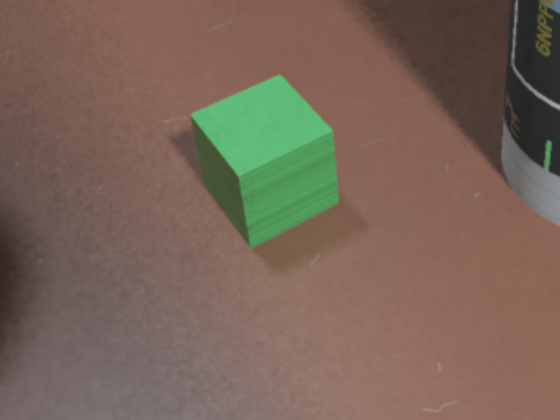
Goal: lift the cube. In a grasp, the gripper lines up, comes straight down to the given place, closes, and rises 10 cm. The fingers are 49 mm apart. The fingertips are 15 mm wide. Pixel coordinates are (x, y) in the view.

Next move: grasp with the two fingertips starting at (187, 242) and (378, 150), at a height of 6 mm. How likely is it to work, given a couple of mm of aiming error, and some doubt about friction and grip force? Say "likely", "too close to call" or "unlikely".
likely
